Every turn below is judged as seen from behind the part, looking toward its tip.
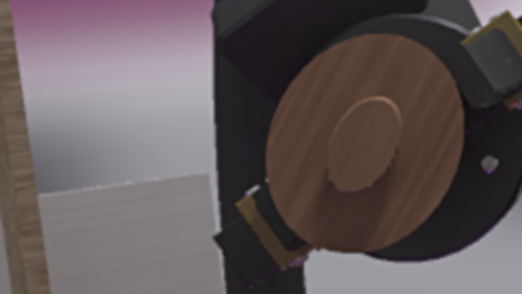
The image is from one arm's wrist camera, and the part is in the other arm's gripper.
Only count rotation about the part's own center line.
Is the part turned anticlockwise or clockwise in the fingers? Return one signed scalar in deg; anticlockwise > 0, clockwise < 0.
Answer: -27
